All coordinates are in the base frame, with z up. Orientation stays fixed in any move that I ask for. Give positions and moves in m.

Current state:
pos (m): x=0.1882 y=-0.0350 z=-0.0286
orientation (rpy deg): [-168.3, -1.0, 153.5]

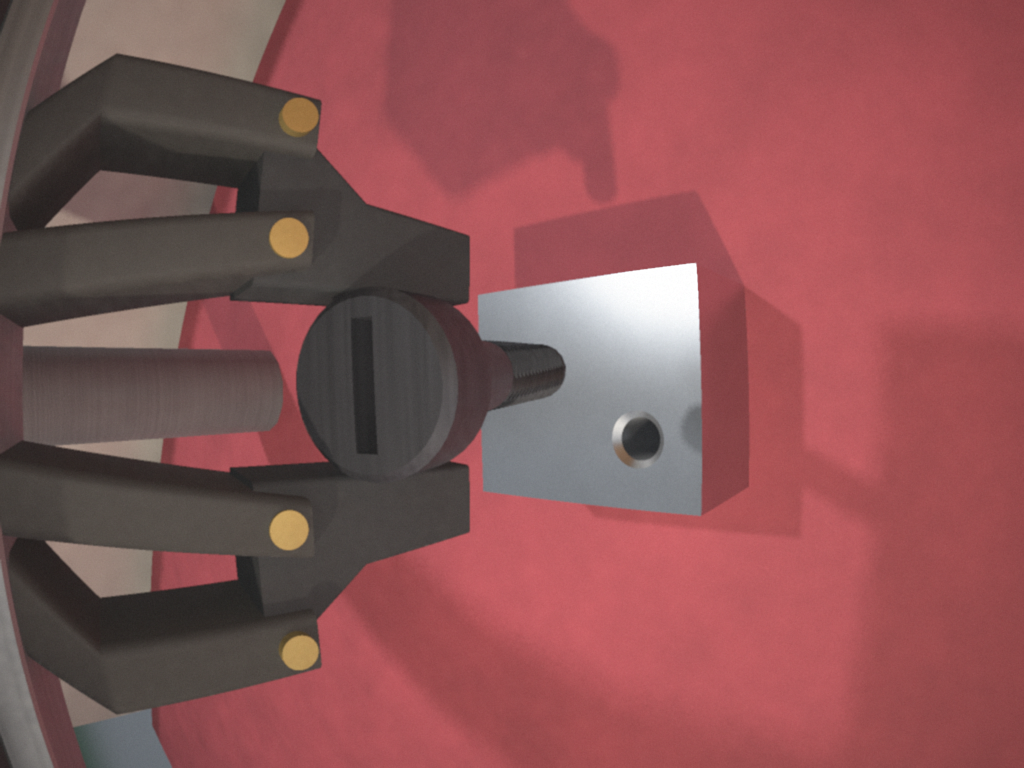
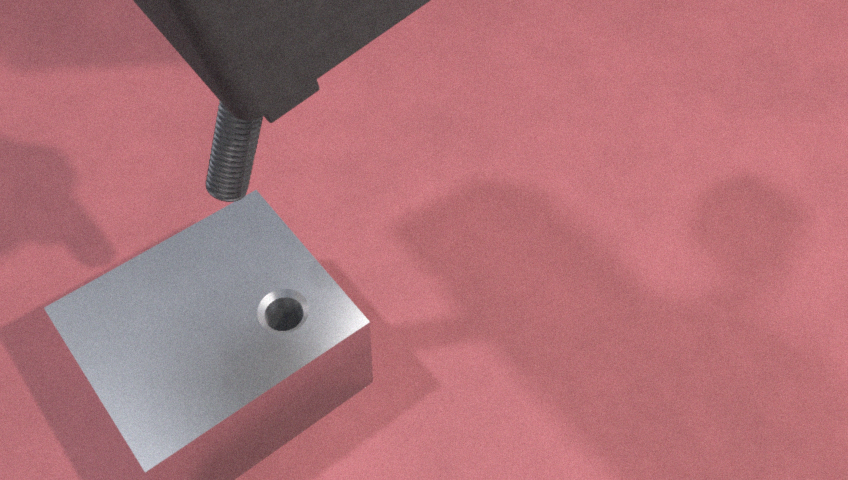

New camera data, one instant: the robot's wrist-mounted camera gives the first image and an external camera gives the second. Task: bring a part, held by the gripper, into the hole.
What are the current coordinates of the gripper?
x=0.1882 y=-0.0350 z=-0.0286
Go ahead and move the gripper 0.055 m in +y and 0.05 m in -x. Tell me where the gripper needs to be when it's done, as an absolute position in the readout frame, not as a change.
x=0.1382 y=0.0200 z=-0.0286
